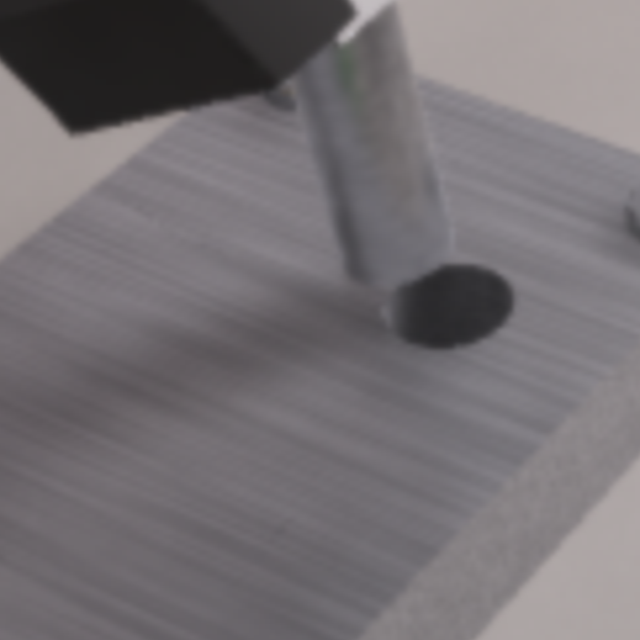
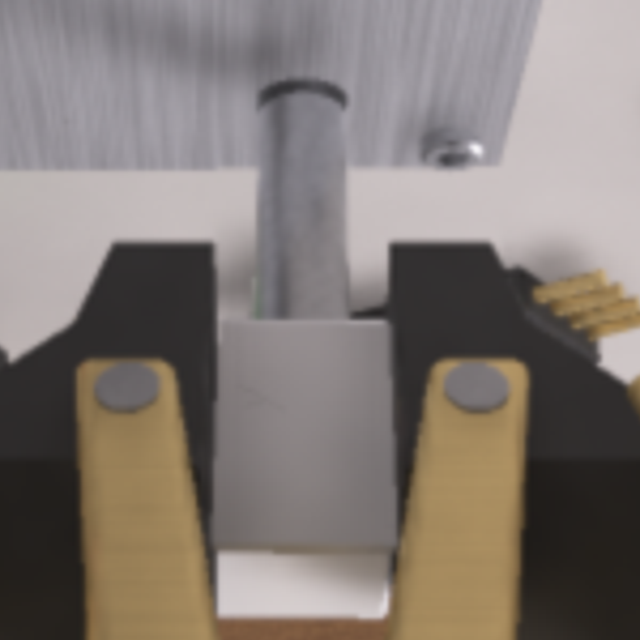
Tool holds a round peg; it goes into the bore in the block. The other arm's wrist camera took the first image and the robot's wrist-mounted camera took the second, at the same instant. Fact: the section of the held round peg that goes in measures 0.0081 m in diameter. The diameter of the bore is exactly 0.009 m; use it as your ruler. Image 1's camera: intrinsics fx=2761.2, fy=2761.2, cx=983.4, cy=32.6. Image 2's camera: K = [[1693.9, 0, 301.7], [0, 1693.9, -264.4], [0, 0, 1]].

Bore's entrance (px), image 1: x=449, y=305
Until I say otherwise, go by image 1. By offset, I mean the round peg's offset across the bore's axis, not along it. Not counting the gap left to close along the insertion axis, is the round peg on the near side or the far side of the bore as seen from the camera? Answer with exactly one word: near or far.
far
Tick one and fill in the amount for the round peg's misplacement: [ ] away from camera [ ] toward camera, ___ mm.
Away from camera, 2.5 mm
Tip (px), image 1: x=398, y=248
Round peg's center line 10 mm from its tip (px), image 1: x=367, y=134
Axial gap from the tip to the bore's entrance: 3.7 mm
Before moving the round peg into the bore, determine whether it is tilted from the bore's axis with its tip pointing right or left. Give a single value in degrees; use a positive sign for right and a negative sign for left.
5
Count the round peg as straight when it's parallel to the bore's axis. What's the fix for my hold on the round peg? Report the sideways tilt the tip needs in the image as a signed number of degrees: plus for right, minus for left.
-5°
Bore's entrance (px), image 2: x=301, y=102
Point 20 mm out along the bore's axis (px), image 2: x=306, y=306
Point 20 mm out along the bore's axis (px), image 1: x=417, y=75
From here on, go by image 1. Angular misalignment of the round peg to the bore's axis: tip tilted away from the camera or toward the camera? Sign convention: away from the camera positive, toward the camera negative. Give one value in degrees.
-2
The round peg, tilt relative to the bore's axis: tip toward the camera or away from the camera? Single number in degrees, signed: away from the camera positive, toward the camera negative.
-2
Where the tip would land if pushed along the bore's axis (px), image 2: x=301, y=82
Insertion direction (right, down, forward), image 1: [-0.01, 0.81, 0.58]
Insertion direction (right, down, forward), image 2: [-0.03, -0.76, 0.65]
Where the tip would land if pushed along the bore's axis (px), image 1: x=404, y=289
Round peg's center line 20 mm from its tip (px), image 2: x=302, y=321
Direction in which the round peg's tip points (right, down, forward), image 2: [0.00, -0.69, 0.72]
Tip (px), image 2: x=302, y=117
